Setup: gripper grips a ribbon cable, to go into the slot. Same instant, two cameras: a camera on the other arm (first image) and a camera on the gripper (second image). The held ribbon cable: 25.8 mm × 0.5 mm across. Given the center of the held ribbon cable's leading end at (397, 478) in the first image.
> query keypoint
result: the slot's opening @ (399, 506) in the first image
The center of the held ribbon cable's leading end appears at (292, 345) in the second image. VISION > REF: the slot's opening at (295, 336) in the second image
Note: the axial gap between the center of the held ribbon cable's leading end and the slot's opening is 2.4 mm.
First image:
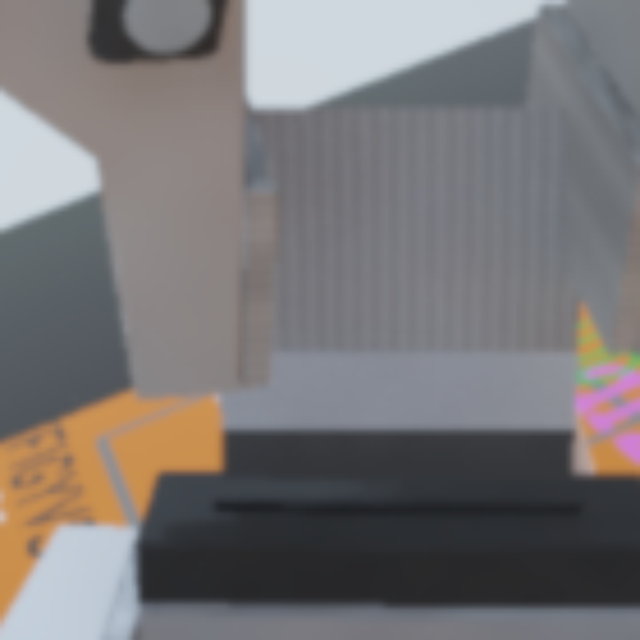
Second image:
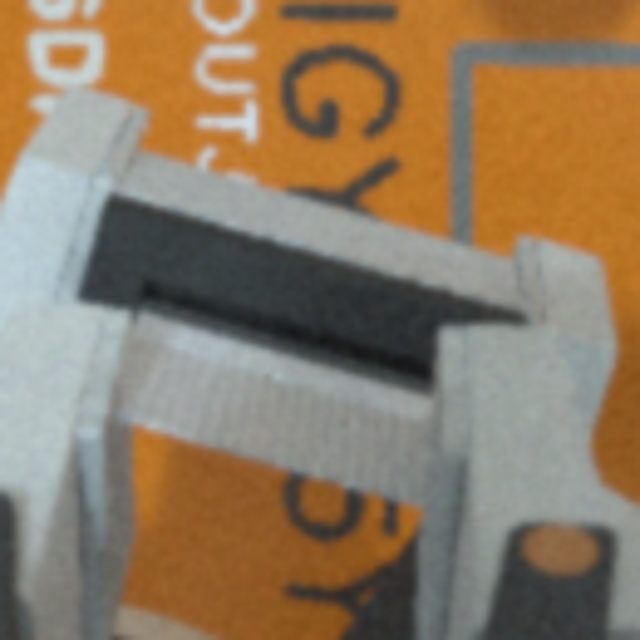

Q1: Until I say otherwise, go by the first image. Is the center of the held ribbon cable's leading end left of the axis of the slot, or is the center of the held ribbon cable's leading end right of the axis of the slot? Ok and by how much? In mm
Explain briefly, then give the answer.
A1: Leading end at (397, 478), slot at (399, 506)
Gap along the axis ≈ 2.4 mm
Pushed straight in, it lands at (397, 507)
Its miss has a component of 1.7 px left
Scale that way ≈ 13.48 px/mm
Offset = 1.7 / 13.48 = 0.1 mm
Final answer: 0.1 mm left
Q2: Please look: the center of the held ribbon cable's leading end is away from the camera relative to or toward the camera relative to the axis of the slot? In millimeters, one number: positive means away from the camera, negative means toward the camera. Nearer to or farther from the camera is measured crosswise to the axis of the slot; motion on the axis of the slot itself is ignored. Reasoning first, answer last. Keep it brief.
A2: The first image: leading end at (397, 478), slot at (399, 506)
The second image: leading end at (292, 345), slot at (295, 336)
Let g be the gap along the axis, d the offset away from the first image's camera, and s the offset to the right in the first image
s ≈ -0.1 mm
In the first image it looks 2.1 mm out along the axis: 0.9 g + 0.43 d = 2.1
In the second image it looks 0.8 mm out along the axis: 0.3 g - 0.94 d + 0.13 s = 0.8
Solving: g = 2.4 mm, d = -0.1 mm
Final answer: -0.1
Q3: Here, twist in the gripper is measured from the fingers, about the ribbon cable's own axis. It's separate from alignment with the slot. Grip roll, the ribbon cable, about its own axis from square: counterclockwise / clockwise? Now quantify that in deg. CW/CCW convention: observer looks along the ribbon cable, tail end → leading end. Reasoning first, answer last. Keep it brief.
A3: Across its leading end, its midline runs from (231, 477) to (564, 478)
Square in the fingers, that would run from (232, 494) to (556, 462)
So it's rolled about 14° clockwise
Final answer: 14° clockwise
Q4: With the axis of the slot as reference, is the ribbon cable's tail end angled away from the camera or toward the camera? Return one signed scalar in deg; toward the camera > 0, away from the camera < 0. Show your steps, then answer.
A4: If it were straight, the ribbon cable would be seen about 65° from end-on
It's seen about 65° from end-on
Its tail end leans 65 - 65 = 0°
Final answer: 0
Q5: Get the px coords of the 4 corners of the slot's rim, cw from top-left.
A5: (218, 499), (580, 501), (582, 512), (215, 510)
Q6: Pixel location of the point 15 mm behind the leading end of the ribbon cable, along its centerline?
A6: (398, 284)
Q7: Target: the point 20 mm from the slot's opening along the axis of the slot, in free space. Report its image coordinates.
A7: (400, 248)
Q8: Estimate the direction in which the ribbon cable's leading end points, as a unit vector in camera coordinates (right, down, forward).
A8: [0.03, 0.95, 0.31]
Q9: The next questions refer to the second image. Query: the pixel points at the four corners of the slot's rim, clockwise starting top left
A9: (146, 280), (450, 370), (444, 390), (140, 300)
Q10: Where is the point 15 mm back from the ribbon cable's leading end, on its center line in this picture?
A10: (283, 403)
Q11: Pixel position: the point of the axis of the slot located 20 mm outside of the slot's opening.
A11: (283, 415)
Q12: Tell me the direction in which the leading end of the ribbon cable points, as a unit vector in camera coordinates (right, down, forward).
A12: [0.18, -0.13, 0.98]
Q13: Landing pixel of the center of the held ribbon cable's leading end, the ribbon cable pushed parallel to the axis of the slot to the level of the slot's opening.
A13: (294, 337)
